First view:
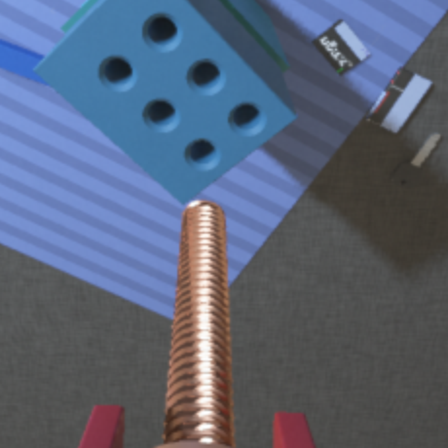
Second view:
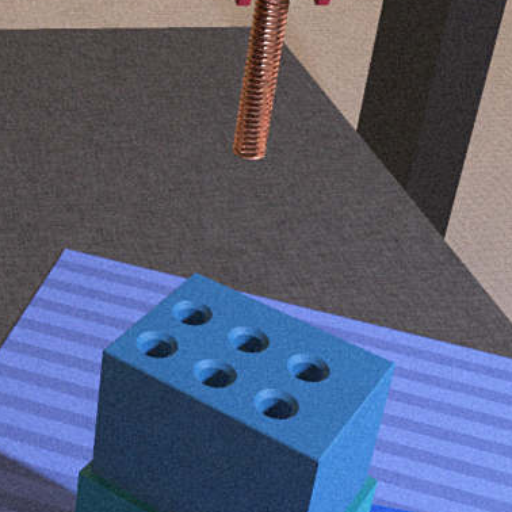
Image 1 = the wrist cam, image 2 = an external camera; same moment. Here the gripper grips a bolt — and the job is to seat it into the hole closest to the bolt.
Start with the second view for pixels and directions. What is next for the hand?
It's lined up and straight, so guide it straight in.
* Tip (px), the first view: (203, 217)
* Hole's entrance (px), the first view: (206, 77)
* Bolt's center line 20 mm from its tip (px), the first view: (202, 282)
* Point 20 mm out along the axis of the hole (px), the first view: (205, 98)
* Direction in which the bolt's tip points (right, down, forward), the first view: [0.04, -0.41, 0.91]
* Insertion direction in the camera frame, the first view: [0.04, -0.41, 0.91]
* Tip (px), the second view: (248, 152)
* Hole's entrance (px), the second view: (215, 373)
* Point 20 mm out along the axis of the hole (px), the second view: (222, 326)
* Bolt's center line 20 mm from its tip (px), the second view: (257, 93)
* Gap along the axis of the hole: 85.9 mm
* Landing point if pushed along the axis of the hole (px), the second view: (214, 373)
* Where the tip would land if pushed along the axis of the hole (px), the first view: (207, 77)
